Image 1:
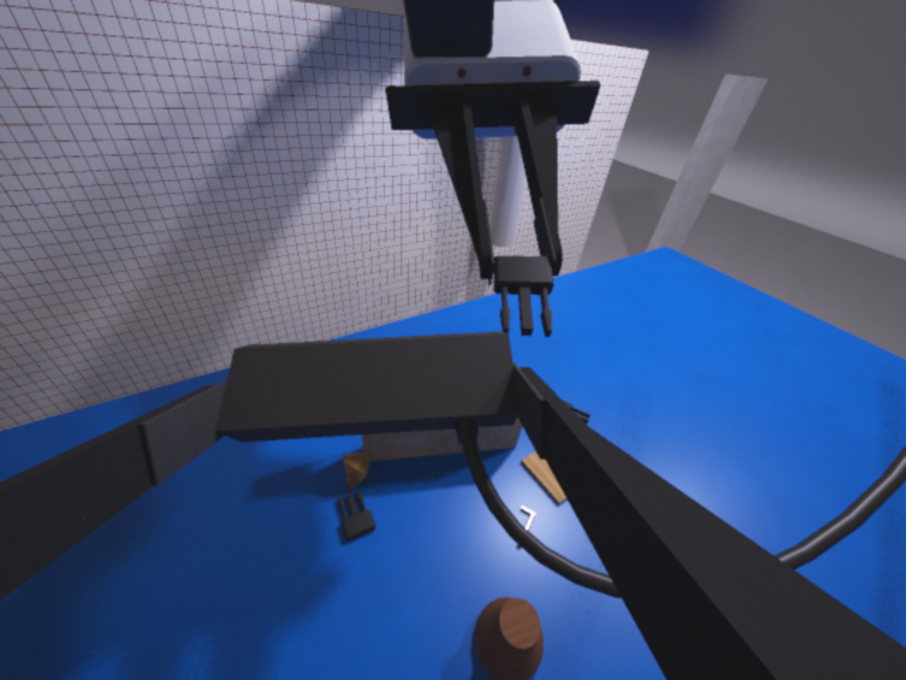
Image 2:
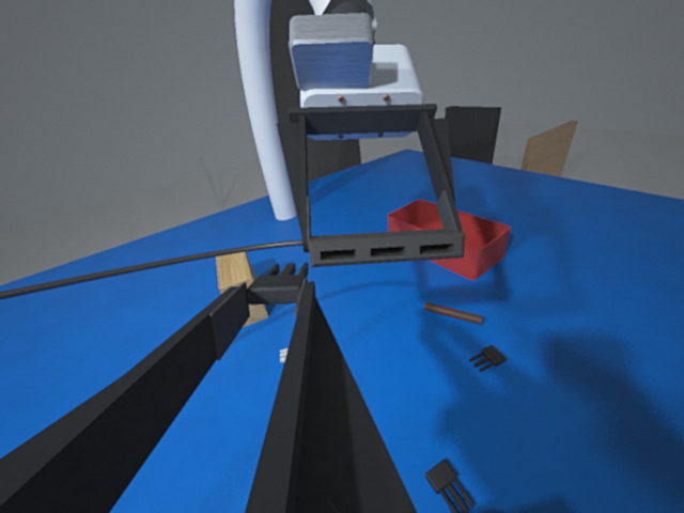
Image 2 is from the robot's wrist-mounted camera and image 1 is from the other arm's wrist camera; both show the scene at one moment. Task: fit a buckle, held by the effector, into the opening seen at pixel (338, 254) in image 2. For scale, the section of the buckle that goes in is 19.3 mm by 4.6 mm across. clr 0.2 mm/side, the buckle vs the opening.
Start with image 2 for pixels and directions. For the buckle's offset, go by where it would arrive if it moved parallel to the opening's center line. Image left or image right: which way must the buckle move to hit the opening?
Image right
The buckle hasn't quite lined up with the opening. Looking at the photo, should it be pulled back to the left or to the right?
It should be pulled back to the right.
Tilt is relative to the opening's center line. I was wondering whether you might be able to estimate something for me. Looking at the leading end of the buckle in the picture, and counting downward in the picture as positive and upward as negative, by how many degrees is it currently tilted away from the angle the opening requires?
-6.3°
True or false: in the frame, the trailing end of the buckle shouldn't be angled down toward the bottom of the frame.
True
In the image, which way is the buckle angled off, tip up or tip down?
Tip up
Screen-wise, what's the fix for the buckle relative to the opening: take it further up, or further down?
Take it further up on the screen.
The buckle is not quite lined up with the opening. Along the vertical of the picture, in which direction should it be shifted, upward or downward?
Upward
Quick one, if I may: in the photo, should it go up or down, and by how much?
Up, 5.6 mm
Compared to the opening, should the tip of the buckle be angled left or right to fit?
Left.
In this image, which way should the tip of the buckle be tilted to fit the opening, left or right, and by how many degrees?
Left, 5.2 degrees
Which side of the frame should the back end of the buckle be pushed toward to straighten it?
Right
